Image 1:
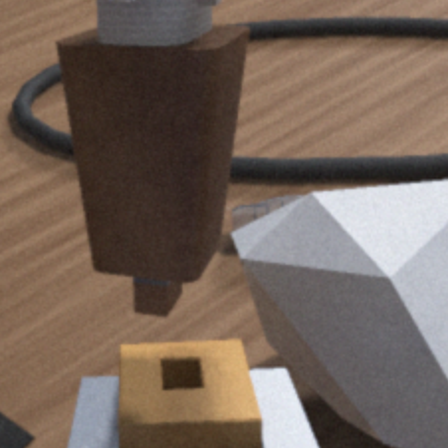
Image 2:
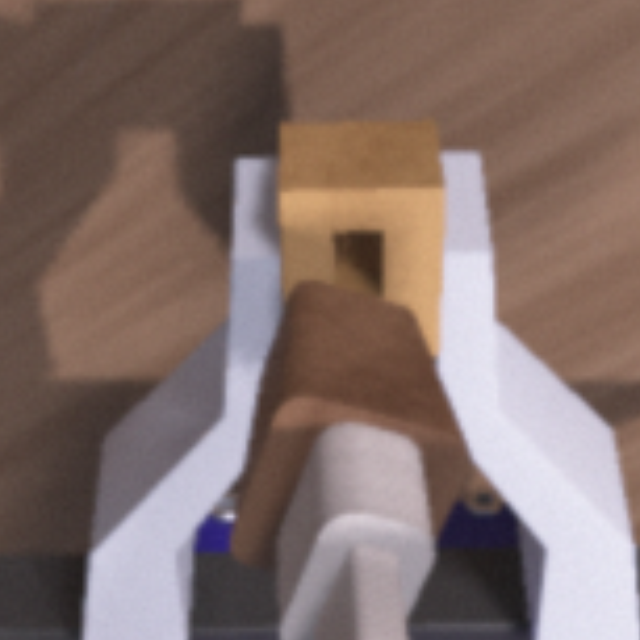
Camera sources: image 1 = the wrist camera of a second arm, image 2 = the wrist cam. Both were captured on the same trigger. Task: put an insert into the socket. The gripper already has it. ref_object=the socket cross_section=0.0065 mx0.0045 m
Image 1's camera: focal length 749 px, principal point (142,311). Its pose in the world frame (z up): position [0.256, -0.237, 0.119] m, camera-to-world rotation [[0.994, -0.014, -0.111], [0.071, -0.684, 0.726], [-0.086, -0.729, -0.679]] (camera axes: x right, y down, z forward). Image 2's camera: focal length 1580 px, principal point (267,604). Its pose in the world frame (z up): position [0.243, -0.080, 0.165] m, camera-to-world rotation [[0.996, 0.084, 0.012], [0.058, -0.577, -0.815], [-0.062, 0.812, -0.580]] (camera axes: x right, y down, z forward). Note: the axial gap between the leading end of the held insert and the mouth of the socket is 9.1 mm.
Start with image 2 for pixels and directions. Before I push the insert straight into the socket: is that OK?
No. Twist the insert 19° counterclockwise, as seen from its rear end. Shift the insert 2 mm right. Then slide it straight in.
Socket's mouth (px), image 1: (181,372)
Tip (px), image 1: (158,304)
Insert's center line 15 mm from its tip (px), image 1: (157,168)
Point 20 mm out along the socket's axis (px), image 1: (177,205)
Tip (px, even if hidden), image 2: (334,320)
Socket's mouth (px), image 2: (358,266)
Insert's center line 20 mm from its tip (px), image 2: (343,446)
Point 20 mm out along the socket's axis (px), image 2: (363,376)
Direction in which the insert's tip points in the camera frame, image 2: [0.00, -0.63, 0.78]
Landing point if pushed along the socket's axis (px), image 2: (333,272)
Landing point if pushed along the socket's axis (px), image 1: (161,376)
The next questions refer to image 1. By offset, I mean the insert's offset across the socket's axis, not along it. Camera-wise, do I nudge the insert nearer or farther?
farther
